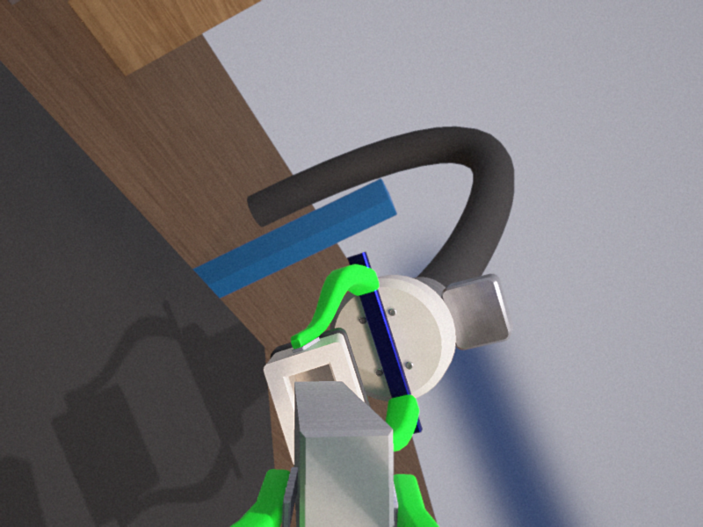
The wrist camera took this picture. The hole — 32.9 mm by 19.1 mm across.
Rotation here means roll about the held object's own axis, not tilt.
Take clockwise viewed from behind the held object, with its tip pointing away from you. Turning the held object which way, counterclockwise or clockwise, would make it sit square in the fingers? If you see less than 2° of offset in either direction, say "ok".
Clockwise
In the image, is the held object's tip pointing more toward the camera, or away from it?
Away
